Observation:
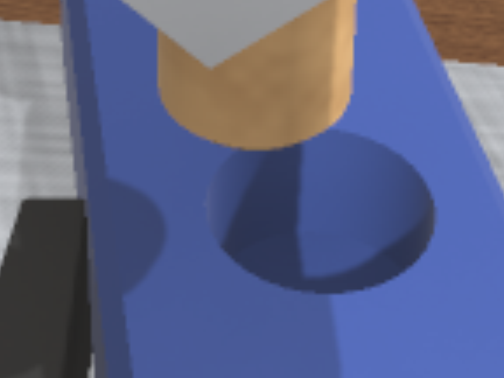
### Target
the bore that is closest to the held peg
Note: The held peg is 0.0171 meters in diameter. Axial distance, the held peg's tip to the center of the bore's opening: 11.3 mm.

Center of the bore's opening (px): [320, 205]
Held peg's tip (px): [254, 97]
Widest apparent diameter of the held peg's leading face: 154 px
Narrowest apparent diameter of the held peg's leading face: 100 px
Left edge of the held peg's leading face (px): [177, 93]
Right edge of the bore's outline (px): [435, 210]
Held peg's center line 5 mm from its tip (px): [255, 51]
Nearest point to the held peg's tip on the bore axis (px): [324, 105]
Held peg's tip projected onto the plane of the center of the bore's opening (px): [252, 196]
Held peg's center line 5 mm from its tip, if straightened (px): [255, 51]

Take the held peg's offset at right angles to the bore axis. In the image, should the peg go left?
No

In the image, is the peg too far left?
Yes

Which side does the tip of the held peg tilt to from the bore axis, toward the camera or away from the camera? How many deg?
0.0°
